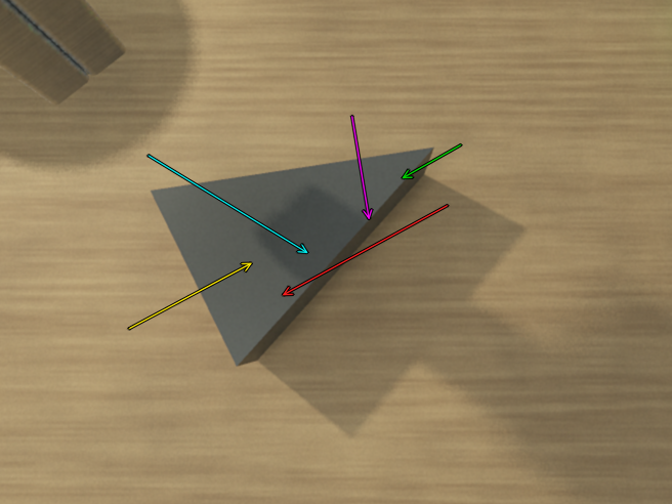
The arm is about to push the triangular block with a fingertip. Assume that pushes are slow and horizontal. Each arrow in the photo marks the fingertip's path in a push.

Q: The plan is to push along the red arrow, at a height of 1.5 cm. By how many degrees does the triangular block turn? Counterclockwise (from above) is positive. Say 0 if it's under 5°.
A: -7
